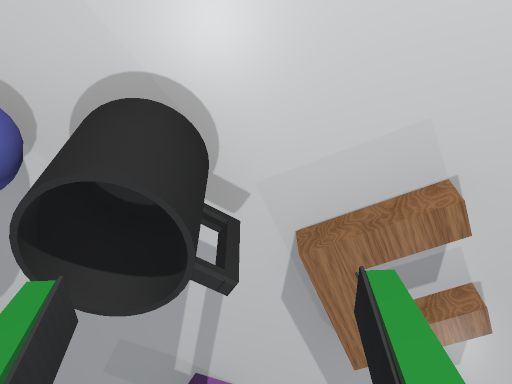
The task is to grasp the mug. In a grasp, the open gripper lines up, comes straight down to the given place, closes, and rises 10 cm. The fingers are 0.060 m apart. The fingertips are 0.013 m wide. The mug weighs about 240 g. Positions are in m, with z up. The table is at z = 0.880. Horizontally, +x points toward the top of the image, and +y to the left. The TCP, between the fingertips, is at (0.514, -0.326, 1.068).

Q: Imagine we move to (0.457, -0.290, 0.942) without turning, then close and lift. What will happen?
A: It's held firmly, and lifts cleanly.

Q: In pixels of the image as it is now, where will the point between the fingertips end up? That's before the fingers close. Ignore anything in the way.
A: (165, 197)

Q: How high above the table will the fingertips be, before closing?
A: 0.062 m

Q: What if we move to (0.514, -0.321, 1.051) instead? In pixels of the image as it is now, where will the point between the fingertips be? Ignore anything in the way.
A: (201, 243)

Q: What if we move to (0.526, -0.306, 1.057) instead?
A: (124, 217)
